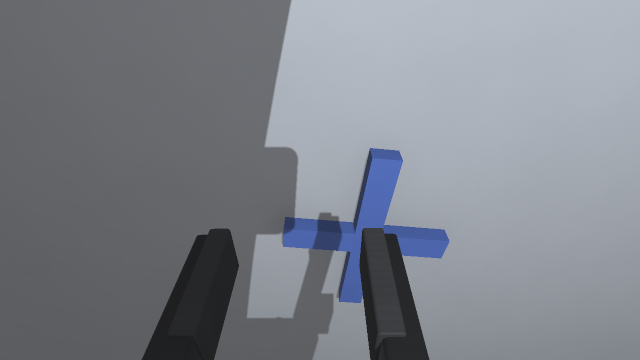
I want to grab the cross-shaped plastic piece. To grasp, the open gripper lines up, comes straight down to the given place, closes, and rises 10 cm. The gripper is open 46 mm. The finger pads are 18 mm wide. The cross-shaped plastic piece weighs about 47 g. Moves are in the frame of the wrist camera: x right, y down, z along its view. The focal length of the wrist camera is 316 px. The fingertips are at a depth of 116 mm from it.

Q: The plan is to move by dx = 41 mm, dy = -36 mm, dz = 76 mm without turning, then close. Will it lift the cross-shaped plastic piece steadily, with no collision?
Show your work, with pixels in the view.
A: Open fingertips: [336, 162] and [412, 161]
Their height above the table: 7 mm
Way in: clear.
The fingers overlap it by 5 mm from their tips.
Width at the pads: 18 mm
Once gripped, the pads press on it head-on.
Weight: about 47 g
Center of mass: [364, 238], 66 mm horizontally from the middle of where it's gripped
The pads can hold that.
Answer: Yes
